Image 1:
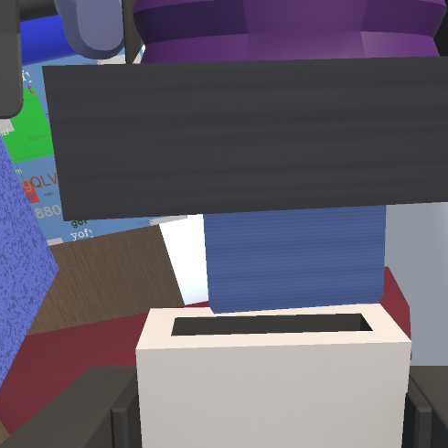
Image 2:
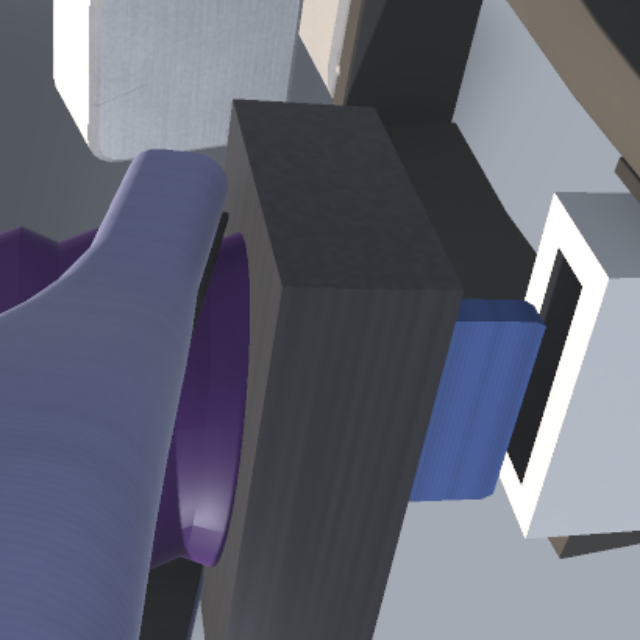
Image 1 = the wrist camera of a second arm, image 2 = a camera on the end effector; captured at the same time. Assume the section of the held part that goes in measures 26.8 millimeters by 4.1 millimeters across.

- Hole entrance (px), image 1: (271, 323)
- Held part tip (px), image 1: (295, 303)
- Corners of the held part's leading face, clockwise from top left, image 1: (213, 305), (371, 294), (378, 302), (213, 313)
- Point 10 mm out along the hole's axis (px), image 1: (271, 261)
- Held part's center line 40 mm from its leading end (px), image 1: (290, 24)
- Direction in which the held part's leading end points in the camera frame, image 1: [0.03, 0.96, 0.29]
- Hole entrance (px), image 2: (539, 371)
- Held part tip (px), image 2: (512, 403)
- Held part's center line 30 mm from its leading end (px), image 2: (259, 406)
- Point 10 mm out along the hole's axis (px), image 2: (457, 373)
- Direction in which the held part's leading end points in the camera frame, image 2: [0.96, 0.03, 0.27]
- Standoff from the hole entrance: 3 mm
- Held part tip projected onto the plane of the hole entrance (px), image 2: (535, 402)
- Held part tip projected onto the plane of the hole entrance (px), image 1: (295, 320)

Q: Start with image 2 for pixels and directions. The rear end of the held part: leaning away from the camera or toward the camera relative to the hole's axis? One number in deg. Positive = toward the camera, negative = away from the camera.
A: 1

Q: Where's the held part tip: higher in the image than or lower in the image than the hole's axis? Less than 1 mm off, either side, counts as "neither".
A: Lower

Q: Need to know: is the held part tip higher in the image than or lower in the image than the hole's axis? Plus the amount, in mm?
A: Lower, 4 mm

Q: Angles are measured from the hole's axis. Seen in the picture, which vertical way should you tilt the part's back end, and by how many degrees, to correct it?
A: Down, 2°

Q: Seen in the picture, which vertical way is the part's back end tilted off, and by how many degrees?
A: Up, 2°

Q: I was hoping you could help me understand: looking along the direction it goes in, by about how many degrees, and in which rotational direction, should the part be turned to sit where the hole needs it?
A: 2° clockwise

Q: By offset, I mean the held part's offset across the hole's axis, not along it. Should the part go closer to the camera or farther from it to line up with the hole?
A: Closer

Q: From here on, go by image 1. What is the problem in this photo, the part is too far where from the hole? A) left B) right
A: B

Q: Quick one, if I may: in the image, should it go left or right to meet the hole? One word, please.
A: left

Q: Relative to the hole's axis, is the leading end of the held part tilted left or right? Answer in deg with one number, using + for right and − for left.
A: 2

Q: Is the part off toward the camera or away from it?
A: away
